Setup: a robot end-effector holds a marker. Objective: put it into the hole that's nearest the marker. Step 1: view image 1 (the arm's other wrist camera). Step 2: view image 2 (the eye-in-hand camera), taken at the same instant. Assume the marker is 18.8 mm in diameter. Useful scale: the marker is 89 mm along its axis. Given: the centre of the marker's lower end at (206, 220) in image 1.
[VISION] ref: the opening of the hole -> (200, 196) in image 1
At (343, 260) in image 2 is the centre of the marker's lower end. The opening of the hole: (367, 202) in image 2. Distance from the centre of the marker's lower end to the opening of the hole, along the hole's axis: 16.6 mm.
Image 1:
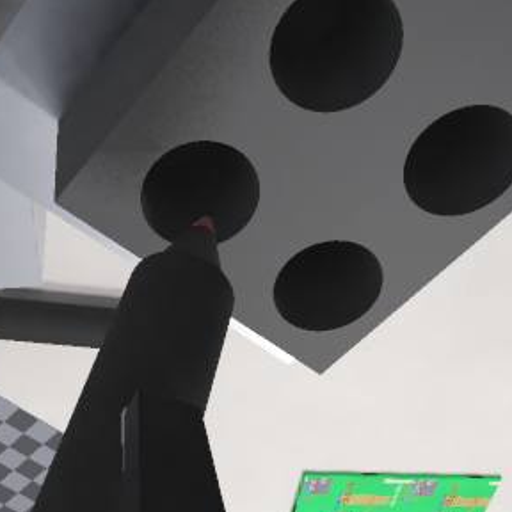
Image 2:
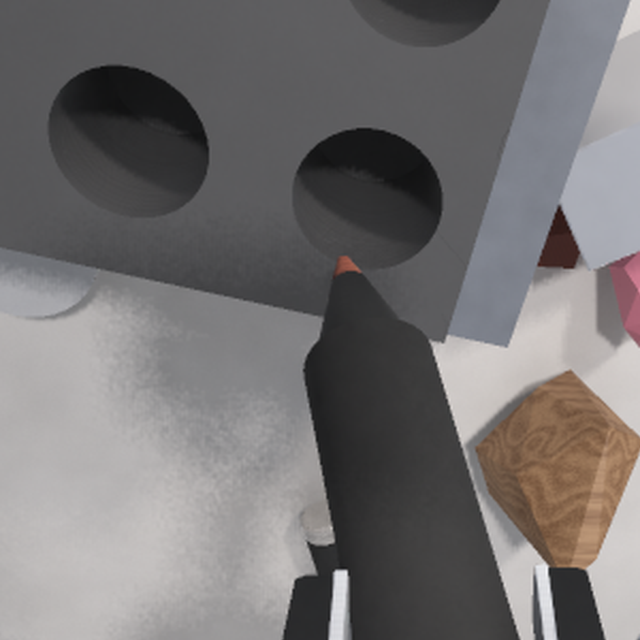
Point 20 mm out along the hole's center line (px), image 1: (211, 246)
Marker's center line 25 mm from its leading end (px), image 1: (178, 301)
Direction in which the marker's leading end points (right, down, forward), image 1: [0.25, -0.67, 0.70]
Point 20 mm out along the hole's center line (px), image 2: (362, 256)
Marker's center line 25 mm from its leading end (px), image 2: (371, 375)
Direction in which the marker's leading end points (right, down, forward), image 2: [-0.23, -0.76, 0.60]
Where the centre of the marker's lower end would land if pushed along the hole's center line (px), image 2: (348, 214)
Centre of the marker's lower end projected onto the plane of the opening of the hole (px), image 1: (197, 179)

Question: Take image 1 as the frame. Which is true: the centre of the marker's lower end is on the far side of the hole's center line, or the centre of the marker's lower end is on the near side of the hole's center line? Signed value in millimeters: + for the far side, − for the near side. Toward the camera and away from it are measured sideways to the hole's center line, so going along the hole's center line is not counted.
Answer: -4.0

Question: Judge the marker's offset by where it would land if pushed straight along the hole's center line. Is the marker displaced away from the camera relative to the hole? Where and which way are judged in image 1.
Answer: No

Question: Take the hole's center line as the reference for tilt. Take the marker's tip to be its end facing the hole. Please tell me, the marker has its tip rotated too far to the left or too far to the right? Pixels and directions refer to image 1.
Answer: Too far to the right.

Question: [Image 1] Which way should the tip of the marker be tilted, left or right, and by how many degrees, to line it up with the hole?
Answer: Left, 18 degrees

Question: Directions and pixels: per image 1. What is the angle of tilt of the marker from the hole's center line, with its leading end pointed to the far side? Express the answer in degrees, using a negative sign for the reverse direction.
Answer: -1

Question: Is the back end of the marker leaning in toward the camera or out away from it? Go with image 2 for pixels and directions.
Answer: away

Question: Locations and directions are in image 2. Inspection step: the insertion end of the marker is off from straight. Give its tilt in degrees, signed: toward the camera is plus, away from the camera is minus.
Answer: 12°
